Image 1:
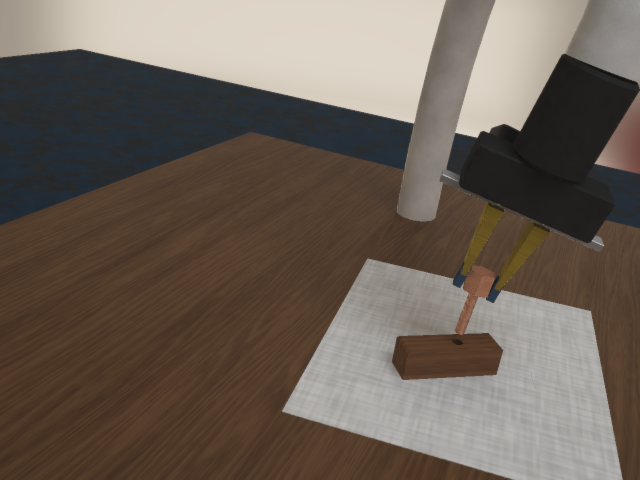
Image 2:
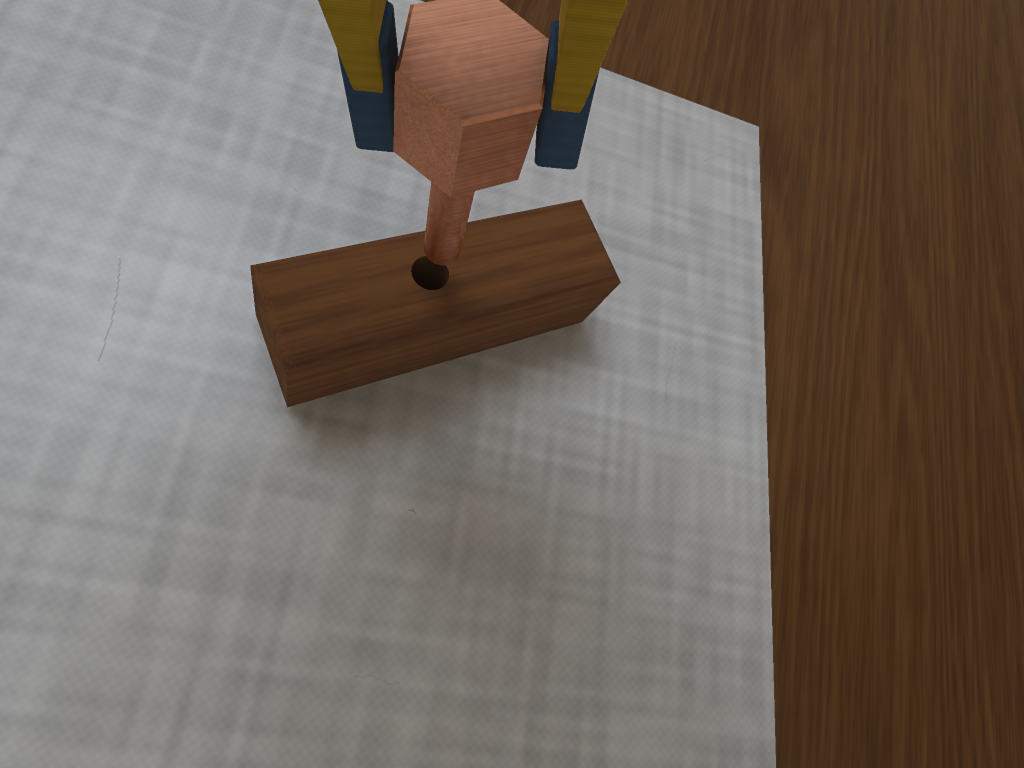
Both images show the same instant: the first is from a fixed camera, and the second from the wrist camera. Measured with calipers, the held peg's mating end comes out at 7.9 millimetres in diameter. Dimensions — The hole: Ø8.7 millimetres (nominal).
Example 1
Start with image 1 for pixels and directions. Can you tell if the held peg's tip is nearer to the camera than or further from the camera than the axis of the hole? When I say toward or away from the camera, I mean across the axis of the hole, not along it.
nearer

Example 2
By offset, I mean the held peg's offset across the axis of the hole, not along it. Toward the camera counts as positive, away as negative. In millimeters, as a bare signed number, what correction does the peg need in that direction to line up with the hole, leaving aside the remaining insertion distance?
-0.8

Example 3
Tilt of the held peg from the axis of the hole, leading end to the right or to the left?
left

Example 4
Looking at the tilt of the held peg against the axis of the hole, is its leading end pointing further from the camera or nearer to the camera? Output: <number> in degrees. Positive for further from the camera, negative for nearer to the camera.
-5.0
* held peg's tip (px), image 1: [459, 332]
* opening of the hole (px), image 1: [457, 342]
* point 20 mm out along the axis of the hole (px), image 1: [462, 320]
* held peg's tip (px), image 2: [442, 248]
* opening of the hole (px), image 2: [430, 272]
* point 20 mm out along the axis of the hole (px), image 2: [449, 224]
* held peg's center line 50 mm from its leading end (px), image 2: [471, 81]
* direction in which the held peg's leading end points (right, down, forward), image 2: [-0.18, 0.27, 0.94]
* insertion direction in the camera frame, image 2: [-0.31, 0.33, 0.90]
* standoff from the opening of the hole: 9.7 mm
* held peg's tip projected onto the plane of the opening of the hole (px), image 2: [433, 270]
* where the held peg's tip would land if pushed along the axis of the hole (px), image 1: [456, 342]

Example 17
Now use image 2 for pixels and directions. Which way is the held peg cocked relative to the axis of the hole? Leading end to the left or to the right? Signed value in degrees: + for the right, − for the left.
5.7

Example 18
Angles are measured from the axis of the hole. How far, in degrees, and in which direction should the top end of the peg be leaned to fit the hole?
5.7° to the right
